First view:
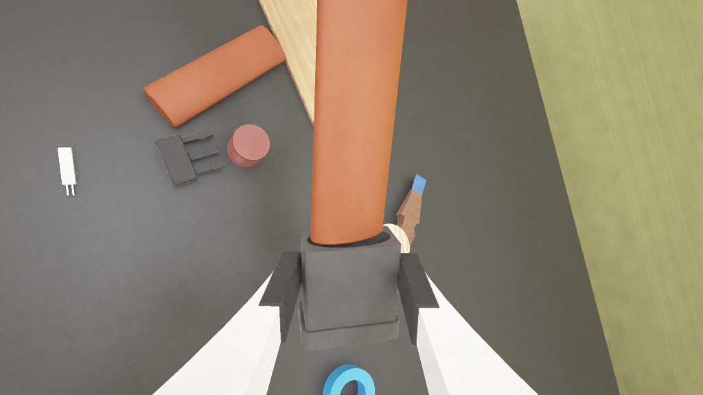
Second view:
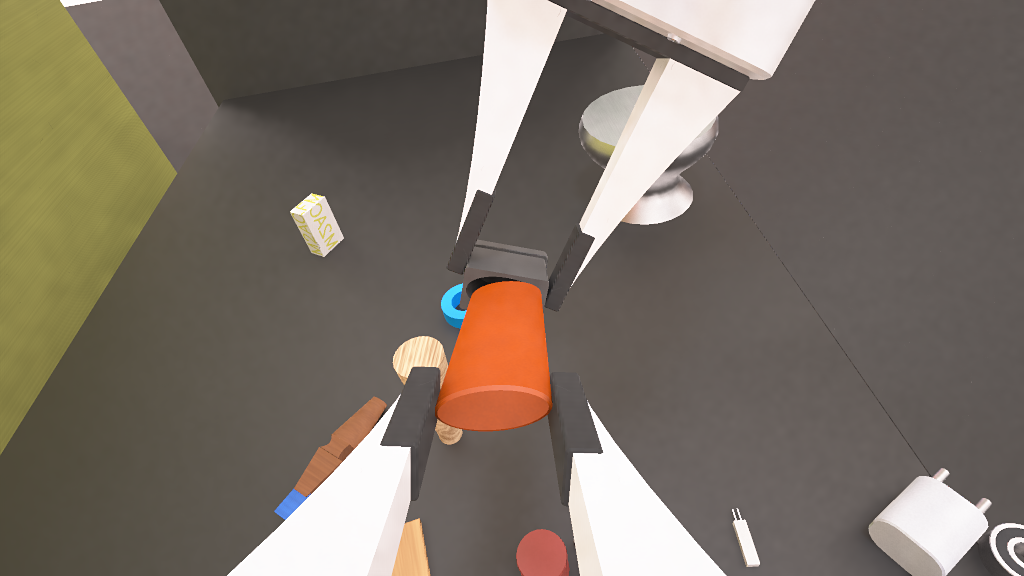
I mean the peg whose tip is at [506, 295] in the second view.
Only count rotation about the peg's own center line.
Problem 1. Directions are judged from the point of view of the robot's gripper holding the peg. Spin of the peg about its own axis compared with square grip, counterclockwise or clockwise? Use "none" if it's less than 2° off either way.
counterclockwise

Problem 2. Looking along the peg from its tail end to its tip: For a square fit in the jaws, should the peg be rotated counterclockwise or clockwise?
clockwise

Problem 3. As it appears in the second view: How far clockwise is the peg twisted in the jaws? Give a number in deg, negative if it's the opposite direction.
-8

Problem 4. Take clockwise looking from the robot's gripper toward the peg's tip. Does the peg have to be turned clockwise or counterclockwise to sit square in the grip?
clockwise
